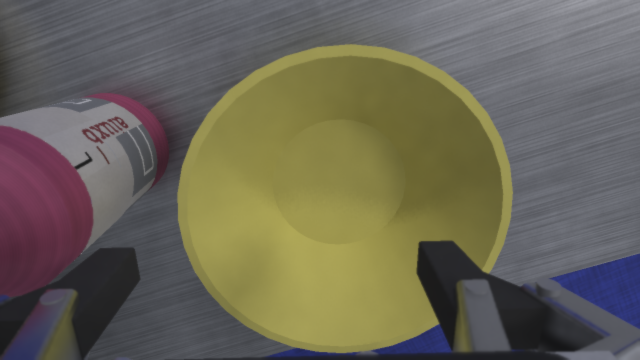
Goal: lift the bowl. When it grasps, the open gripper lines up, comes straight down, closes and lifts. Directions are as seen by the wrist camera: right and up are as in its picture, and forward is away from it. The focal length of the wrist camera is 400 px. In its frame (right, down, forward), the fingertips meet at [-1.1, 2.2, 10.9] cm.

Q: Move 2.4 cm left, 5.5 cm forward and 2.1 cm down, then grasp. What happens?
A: It swings in the fingers, since they grip too far from its center of mass.
